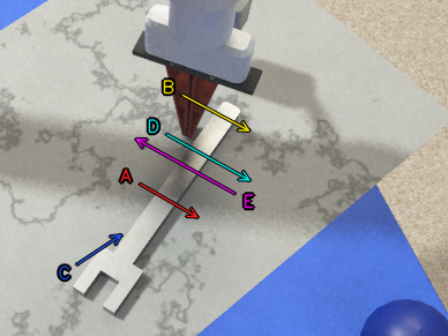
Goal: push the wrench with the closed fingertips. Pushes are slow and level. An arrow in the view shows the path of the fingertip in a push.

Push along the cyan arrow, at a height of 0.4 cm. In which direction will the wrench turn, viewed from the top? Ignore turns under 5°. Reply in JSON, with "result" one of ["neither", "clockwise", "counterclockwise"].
{"result": "clockwise"}
